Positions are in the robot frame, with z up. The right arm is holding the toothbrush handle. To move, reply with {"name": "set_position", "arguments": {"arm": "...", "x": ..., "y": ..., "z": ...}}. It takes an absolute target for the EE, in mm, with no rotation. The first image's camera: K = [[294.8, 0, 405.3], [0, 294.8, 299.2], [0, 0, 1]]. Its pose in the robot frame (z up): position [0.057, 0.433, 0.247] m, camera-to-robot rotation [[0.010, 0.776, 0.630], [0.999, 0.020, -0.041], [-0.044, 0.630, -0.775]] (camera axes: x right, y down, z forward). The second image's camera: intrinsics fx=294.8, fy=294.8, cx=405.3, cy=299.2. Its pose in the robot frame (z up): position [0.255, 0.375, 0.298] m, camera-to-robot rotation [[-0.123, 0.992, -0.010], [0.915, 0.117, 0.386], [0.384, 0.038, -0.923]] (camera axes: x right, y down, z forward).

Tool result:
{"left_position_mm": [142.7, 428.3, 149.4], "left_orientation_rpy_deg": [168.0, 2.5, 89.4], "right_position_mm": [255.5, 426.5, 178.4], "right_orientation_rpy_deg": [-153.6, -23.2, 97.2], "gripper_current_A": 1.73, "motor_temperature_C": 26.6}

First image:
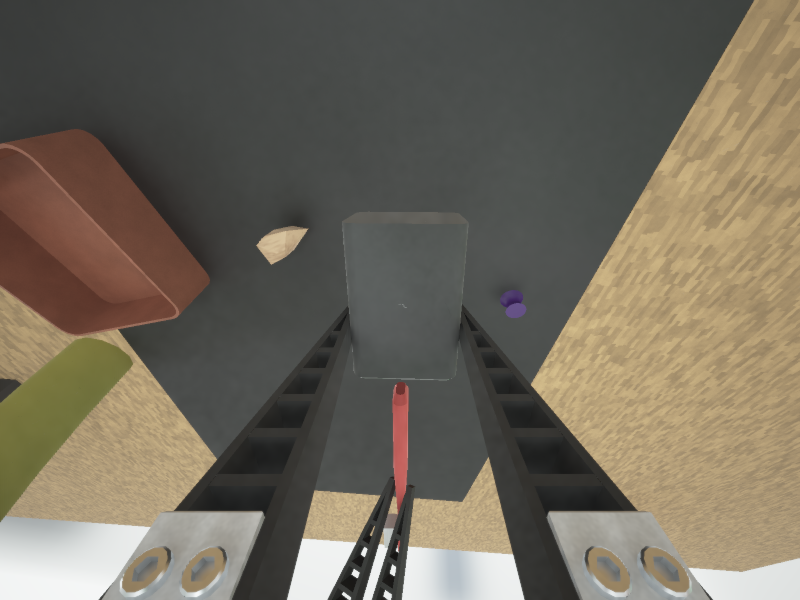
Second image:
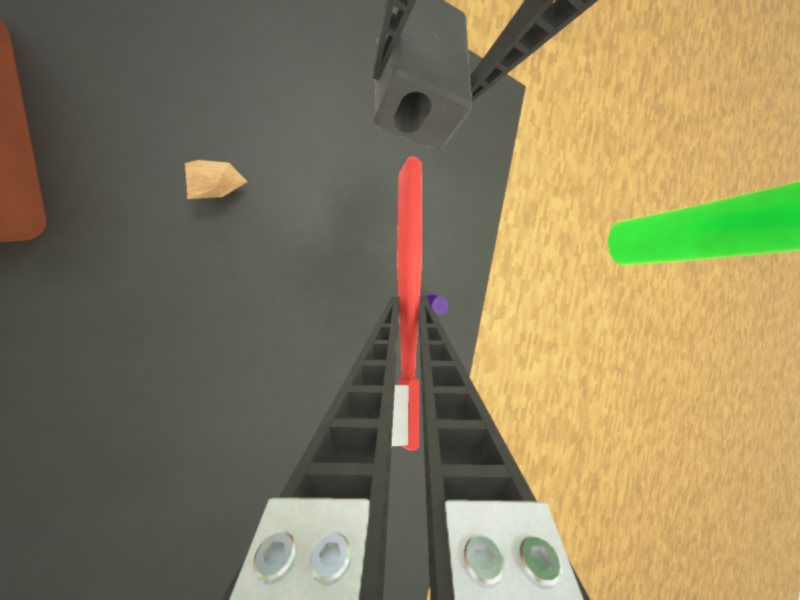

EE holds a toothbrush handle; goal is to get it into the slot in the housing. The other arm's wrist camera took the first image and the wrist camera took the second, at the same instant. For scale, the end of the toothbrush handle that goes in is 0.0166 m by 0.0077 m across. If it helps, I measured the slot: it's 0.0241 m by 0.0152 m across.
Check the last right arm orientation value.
[-153.6, -23.2, 97.2]
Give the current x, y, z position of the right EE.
[255.5, 426.5, 178.4]
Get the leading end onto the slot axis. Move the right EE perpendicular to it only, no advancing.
{"name": "set_position", "arguments": {"arm": "right", "x": 253.4, "y": 423.9, "z": 185.5}}
